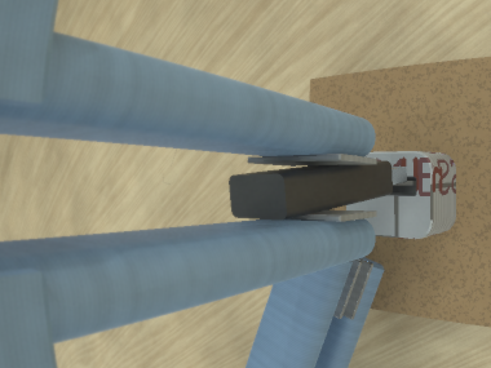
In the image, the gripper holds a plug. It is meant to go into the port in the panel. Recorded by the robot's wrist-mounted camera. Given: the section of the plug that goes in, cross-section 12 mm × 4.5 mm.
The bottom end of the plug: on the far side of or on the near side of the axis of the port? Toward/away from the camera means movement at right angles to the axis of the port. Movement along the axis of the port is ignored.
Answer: far side

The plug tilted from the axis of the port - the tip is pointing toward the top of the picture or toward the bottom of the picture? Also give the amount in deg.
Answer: 4° up

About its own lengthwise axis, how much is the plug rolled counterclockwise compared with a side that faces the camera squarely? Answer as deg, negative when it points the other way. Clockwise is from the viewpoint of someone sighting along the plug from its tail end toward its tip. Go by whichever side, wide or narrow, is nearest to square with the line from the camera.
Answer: -7

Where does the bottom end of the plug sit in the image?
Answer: (388, 174)

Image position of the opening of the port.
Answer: (396, 186)

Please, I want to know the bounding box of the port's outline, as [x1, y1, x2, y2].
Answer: [378, 177, 415, 195]

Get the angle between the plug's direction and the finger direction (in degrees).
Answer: 10

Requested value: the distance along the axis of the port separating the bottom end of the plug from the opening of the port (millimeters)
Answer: 1

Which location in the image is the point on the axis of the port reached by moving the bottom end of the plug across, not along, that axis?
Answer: (394, 186)

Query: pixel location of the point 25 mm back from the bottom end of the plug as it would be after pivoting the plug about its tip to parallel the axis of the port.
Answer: (336, 175)

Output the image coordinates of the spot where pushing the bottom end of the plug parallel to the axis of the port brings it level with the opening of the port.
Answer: (391, 174)
